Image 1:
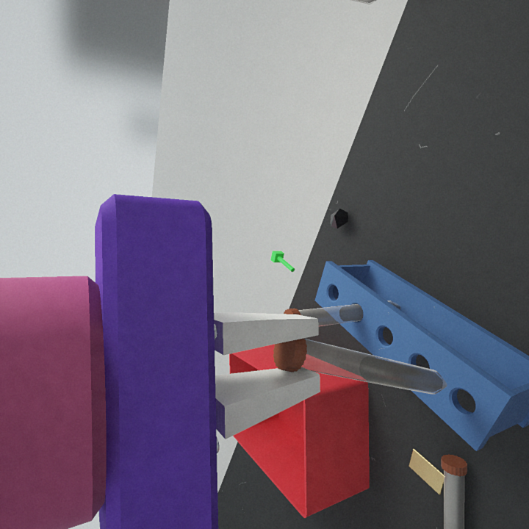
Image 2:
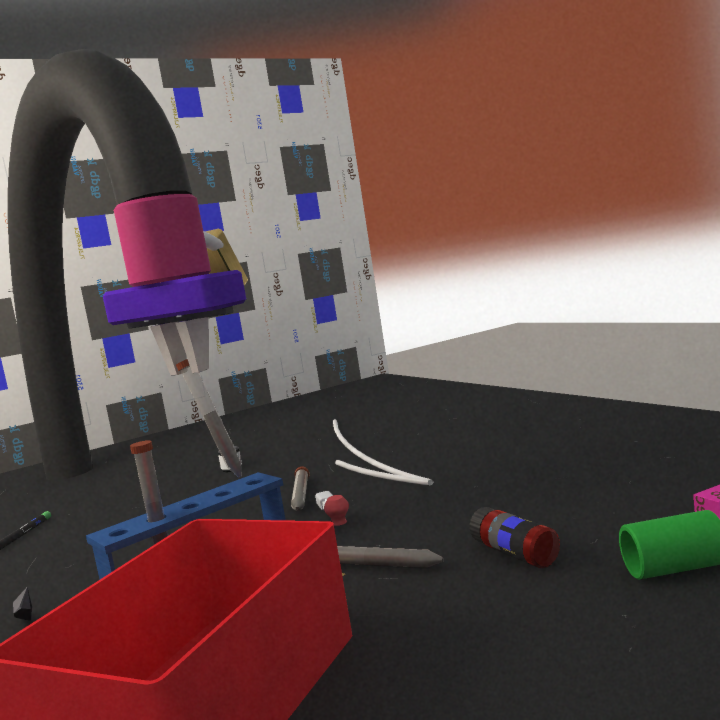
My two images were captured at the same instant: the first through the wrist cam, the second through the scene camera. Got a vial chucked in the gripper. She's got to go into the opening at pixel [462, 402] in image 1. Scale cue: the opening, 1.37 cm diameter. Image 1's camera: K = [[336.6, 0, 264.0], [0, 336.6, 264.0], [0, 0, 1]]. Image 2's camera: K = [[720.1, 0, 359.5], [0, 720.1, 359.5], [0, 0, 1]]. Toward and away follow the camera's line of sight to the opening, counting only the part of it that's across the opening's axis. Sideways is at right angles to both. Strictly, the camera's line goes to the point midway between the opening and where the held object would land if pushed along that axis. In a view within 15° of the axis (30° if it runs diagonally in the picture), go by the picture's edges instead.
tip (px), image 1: (444,384)
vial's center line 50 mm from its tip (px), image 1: (384,371)
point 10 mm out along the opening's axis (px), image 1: (451,406)
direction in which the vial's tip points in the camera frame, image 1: [0.84, 0.29, 0.45]
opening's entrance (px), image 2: (254,481)
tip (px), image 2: (240,476)
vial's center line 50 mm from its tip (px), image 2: (215,425)
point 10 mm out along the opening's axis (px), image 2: (252,470)
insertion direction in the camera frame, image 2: [0.15, 0.98, 0.15]
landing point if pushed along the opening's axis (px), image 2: (241,484)
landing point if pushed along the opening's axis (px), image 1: (451,382)

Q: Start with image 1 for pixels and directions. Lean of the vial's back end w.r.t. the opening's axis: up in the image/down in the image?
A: up
